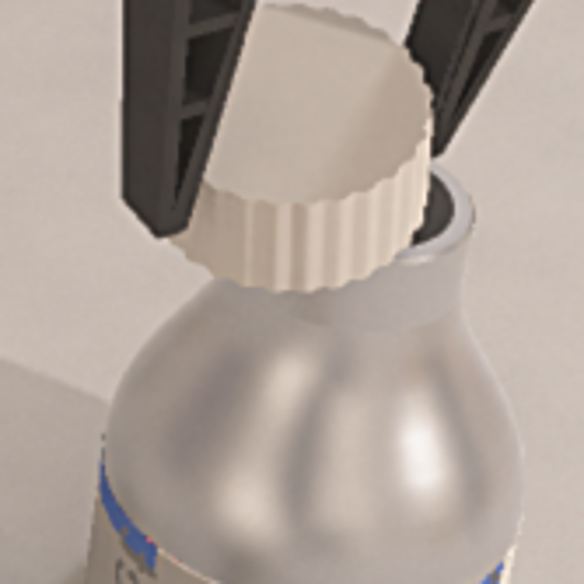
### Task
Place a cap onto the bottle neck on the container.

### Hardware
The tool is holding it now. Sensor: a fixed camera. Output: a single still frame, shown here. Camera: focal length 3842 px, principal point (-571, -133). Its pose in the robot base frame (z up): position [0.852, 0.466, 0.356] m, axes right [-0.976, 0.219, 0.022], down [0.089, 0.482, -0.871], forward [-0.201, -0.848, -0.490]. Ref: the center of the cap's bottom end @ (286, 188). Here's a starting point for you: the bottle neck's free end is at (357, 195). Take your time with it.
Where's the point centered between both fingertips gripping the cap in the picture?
(283, 176)
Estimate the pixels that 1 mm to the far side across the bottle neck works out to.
4.1
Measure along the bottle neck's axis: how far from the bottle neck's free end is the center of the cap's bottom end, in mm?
7.3 mm
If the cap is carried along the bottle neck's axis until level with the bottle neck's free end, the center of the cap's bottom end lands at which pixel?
(278, 235)
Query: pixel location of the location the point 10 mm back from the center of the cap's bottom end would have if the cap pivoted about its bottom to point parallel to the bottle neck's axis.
(296, 123)
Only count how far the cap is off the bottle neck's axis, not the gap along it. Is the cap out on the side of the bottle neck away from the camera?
No
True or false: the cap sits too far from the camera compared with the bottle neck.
False
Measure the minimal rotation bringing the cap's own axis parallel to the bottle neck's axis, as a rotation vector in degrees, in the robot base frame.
[11, -11, 0]
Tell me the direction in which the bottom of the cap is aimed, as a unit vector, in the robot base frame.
[-0.20, -0.19, -0.96]
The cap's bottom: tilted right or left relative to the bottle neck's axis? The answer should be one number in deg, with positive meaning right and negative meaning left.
5
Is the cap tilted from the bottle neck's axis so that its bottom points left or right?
Right
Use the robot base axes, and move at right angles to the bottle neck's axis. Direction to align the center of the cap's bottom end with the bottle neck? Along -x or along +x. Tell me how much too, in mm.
14.1 mm -x
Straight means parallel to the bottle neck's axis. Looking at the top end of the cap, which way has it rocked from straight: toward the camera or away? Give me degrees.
Toward the camera, 15°
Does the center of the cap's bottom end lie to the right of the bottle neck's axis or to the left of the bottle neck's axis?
Left
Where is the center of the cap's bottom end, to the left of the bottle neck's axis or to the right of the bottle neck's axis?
Left
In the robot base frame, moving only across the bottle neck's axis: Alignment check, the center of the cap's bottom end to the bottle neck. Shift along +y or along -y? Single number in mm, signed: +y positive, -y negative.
-6.8
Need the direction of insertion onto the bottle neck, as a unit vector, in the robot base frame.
[0.00, 0.00, -1.00]
